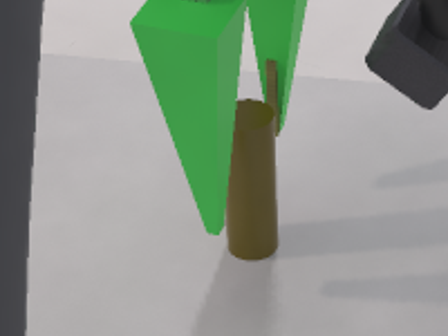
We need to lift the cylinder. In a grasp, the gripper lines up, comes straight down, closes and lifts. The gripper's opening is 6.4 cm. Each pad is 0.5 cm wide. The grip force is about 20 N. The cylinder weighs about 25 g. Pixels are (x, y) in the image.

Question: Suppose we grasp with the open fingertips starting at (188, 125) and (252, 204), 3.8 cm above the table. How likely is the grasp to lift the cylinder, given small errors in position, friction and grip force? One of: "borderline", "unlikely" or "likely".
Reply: borderline
